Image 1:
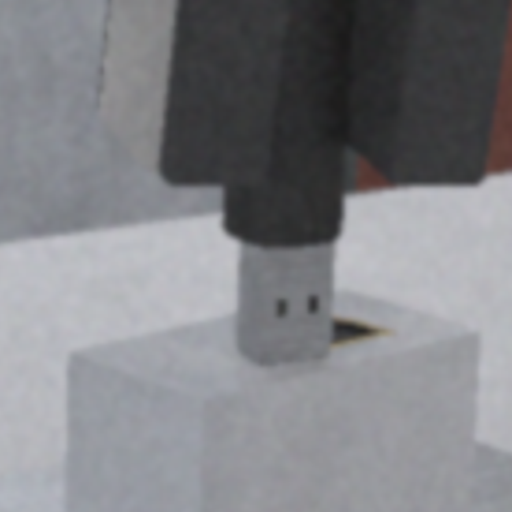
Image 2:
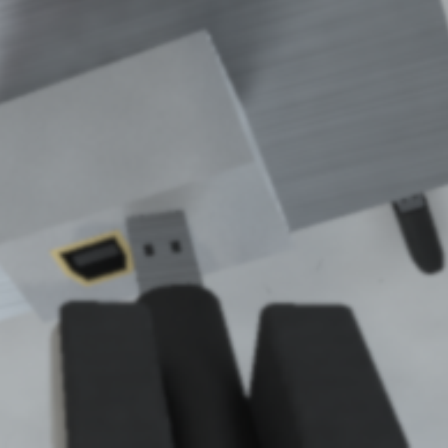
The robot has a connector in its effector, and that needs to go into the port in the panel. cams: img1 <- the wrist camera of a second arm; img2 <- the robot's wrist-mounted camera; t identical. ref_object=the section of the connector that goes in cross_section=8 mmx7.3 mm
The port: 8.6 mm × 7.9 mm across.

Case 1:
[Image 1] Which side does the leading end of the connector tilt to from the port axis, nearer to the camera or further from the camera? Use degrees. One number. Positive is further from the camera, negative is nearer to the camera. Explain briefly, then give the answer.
If it were straight, the connector would be seen about 73° from end-on
It's seen about 73° from end-on
Its rear end leans 73 - 73 = 0°
Answer: 0

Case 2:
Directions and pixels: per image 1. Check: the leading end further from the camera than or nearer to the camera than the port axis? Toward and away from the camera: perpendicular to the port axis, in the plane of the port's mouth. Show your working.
Image 1: leading end at (277, 352), port at (328, 330)
Image 2: leading end at (156, 229), port at (96, 260)
Let g be the gap along the axis, d the offset away from image 1's camera, and s the offset to the right in image 1
s ≈ -5.1 mm
In image 1 it looks -2.4 mm out along the axis: 0.96 g + 0.28 d = -2.4
In image 2 it looks 8.8 mm across the axis (right is positive): -0.48 d - 0.88 s = 8.8
Solving: g = 0.1 mm, d = -9.0 mm
Answer: nearer

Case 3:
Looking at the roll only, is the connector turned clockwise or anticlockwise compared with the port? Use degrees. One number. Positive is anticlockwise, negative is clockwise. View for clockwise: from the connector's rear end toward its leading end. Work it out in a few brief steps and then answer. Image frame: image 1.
Across its leading end, its midline runs from (241, 356) to (312, 347)
Matched to the port, that would run from (248, 359) to (305, 345)
So it's rolled about 16° clockwise
Answer: -16

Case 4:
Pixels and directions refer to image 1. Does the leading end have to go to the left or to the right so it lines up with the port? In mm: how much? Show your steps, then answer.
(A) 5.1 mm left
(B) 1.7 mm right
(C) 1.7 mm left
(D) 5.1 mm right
Leading end at (277, 352), port at (328, 330)
Gap along the axis ≈ 0.1 mm
Pushed straight in, it lands at (277, 353)
Its miss has a component of 50.3 px to the left
Scale that way ≈ 9.9 px/mm
Offset = 50.3 / 9.9 = 5.1 mm
Answer: D
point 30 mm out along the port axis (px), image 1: (341, 40)
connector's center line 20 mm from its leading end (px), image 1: (285, 154)
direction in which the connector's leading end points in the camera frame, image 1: [-0.03, 0.96, 0.26]
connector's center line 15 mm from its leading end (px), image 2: (179, 331)
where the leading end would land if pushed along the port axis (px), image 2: (155, 228)

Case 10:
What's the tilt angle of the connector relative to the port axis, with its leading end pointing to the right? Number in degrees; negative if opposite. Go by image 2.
0
